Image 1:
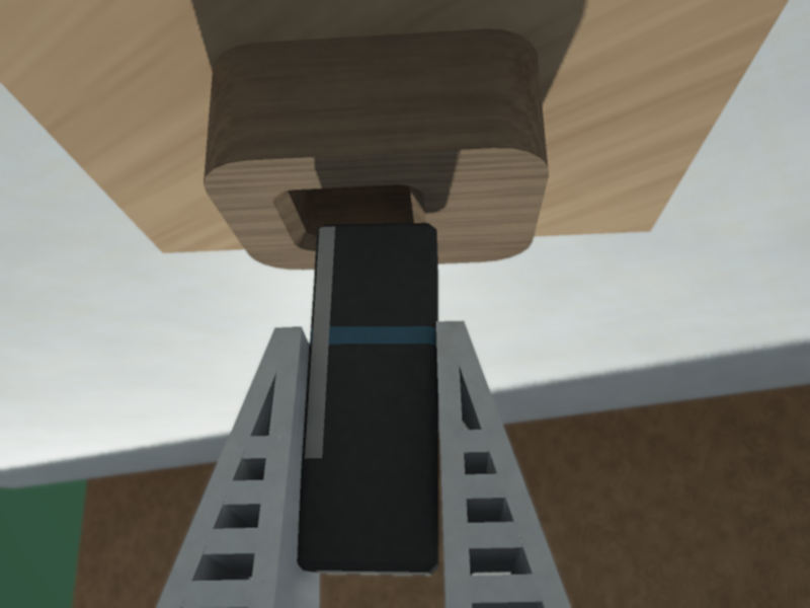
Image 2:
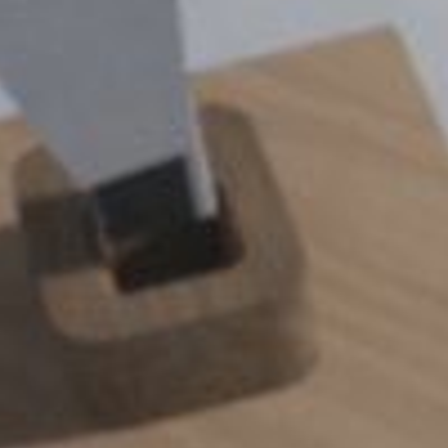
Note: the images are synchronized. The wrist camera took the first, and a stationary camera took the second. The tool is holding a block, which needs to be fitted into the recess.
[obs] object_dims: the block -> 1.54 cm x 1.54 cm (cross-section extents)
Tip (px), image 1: (381, 246)
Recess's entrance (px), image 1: (354, 221)
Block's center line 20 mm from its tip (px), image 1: (376, 390)
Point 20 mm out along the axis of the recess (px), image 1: (354, 361)
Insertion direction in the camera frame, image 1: [-0.02, -0.94, 0.33]
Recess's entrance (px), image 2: (163, 235)
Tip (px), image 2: (150, 196)
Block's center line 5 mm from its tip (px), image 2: (144, 169)
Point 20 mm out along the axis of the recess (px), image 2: (142, 122)
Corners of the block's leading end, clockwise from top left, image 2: (91, 177), (188, 151), (210, 215), (111, 242)
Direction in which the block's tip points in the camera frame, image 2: [0.07, 0.72, 0.69]
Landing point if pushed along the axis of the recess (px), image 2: (154, 219)
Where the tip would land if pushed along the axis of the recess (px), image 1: (380, 218)

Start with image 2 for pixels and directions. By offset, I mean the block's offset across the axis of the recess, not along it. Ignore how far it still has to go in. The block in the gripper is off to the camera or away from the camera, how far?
Away from the camera, 4 mm.

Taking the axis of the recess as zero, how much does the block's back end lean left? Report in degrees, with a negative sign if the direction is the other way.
2.0

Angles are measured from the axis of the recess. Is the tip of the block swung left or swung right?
It's swung right.

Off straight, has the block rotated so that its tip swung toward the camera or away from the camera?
Away from the camera

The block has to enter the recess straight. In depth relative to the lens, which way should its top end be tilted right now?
Away from the lens
